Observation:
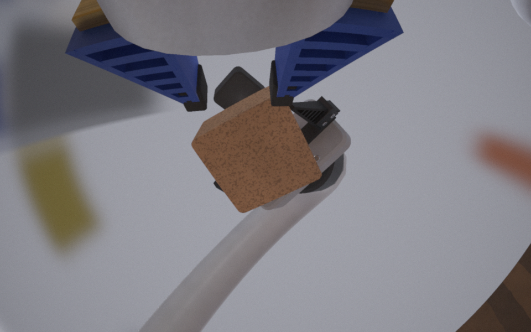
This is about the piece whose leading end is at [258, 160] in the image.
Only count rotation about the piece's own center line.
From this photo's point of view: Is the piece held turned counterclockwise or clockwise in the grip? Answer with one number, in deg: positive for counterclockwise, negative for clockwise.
-19
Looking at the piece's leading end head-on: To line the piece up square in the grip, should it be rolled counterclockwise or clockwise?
Counterclockwise
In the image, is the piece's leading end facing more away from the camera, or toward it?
Toward
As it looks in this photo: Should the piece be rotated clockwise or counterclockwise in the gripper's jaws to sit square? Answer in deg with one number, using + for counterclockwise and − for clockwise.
19
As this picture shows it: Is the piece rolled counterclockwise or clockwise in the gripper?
Clockwise
